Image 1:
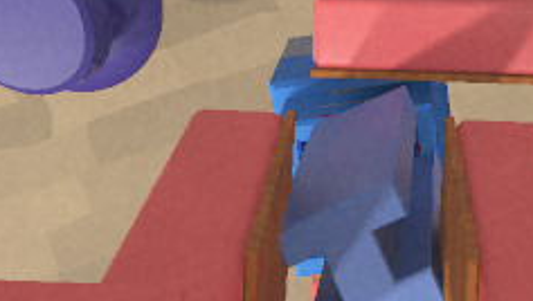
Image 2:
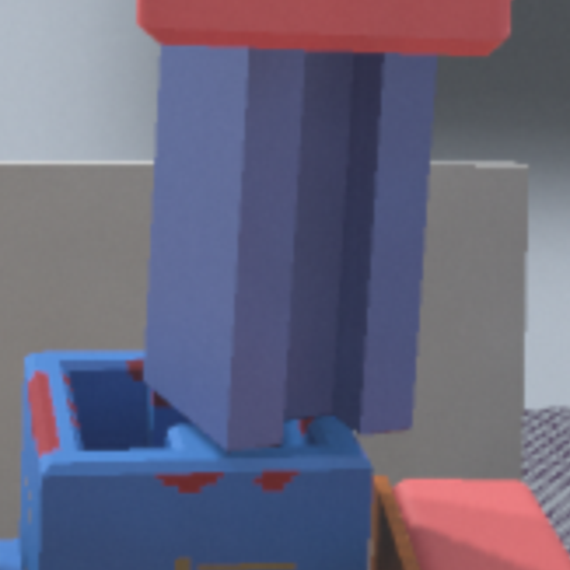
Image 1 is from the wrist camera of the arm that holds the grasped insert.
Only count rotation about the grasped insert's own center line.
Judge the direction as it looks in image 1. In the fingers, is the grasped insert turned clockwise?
no

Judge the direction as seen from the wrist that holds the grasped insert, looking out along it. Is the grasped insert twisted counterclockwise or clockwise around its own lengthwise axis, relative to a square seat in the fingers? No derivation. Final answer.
counterclockwise

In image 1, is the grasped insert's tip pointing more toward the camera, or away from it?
away

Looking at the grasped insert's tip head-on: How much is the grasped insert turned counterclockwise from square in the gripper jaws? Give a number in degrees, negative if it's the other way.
-26.8

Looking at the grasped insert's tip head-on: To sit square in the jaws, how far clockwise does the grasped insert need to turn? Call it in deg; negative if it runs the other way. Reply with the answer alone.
-26.8
